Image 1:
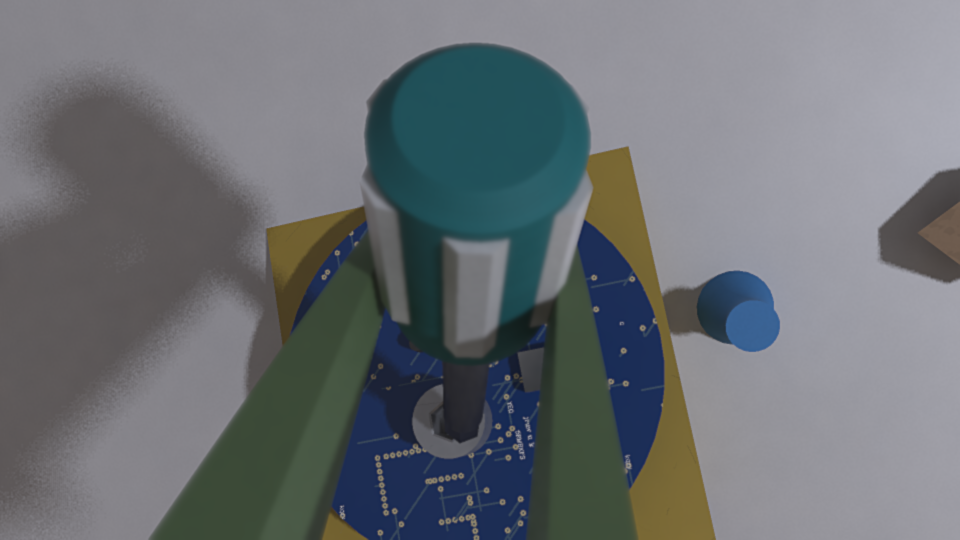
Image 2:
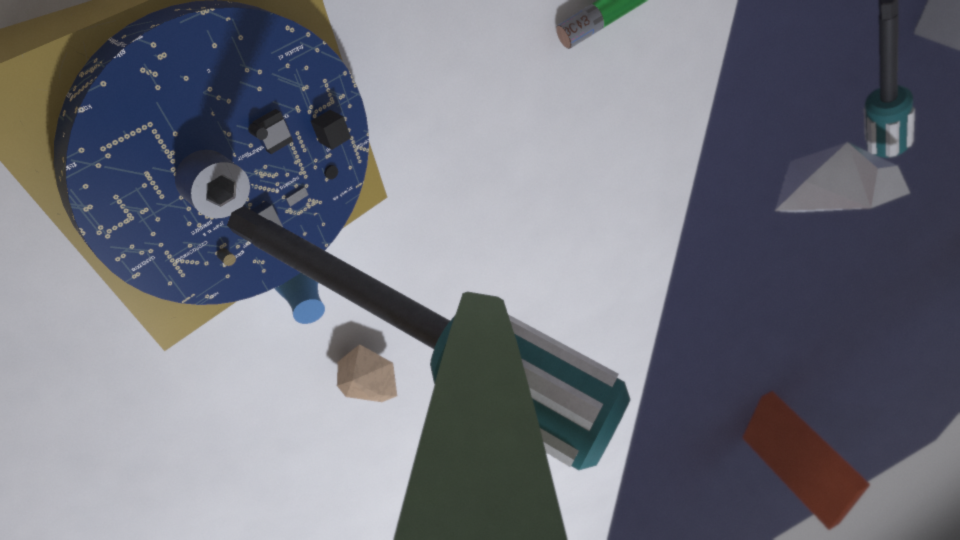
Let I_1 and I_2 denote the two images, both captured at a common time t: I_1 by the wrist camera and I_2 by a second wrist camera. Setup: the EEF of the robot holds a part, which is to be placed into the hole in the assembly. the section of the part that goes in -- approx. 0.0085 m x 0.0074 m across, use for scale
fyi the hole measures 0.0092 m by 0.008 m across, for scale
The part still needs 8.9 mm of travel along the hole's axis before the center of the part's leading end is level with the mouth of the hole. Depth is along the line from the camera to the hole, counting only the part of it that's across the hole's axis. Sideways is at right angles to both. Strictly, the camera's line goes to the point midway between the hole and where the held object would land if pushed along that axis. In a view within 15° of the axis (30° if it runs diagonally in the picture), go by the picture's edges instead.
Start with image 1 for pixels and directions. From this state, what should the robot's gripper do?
Swing the part's rear end 11° left and 16° down in the image, pivoting on its tip. Roll it 17° counterclockwise, as seen from its rear end. Move the part 5.1 mm left and 1.0 mm up in the image. Then slide it straight in.
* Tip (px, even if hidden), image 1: x=462, y=425
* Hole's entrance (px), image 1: x=448, y=420
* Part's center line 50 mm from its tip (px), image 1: x=466, y=349
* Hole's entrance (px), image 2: x=221, y=190
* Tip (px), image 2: x=237, y=218
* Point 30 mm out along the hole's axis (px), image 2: x=273, y=232
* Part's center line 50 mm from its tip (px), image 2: x=376, y=297
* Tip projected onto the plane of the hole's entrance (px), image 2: x=223, y=206
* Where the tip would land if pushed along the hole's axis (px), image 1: x=469, y=425
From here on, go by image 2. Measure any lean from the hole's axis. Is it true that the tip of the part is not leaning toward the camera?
No
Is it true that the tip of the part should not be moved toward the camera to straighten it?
Yes
